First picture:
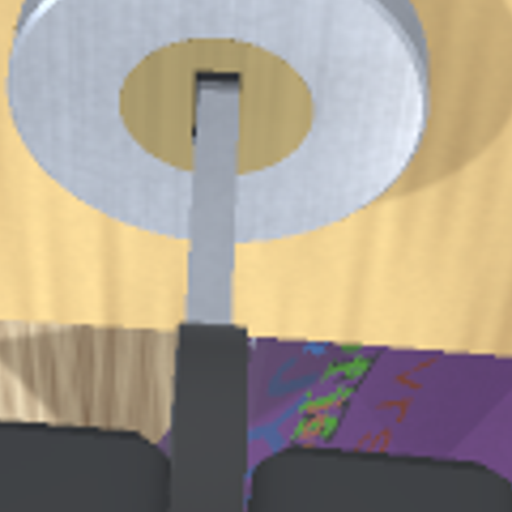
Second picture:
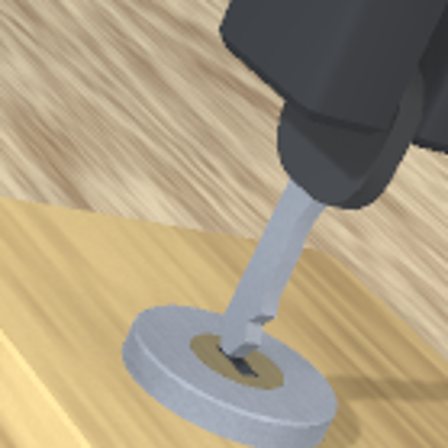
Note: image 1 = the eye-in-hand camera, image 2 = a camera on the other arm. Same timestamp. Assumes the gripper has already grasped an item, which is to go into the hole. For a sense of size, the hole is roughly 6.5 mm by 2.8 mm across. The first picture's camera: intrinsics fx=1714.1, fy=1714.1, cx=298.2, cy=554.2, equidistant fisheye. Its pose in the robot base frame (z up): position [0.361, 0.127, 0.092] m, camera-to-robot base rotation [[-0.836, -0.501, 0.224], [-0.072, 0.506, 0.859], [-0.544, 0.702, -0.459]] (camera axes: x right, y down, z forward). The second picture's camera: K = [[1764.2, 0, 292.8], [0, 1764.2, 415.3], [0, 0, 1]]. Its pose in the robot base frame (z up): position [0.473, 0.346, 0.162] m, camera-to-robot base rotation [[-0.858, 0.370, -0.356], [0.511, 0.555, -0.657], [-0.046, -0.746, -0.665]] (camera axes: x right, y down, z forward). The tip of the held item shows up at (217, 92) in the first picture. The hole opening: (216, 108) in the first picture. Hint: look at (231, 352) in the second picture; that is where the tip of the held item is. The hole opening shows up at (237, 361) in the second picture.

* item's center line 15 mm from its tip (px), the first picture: (209, 279)
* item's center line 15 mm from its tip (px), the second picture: (285, 243)
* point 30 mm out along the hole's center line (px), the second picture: (342, 135)
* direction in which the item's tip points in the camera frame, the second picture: [-0.43, 0.83, 0.36]
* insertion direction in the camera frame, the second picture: [-0.40, 0.83, 0.39]
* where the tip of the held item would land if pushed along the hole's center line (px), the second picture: (231, 354)
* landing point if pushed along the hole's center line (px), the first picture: (217, 90)
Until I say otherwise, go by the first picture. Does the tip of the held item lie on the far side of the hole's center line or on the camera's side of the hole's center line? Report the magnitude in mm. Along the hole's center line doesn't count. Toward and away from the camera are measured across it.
1.6 mm to the camera's side
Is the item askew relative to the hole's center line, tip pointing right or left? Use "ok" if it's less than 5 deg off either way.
ok
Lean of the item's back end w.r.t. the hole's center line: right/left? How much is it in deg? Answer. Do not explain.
2 deg right
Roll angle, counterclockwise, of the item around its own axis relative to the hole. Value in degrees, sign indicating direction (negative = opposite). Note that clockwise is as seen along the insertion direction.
-2
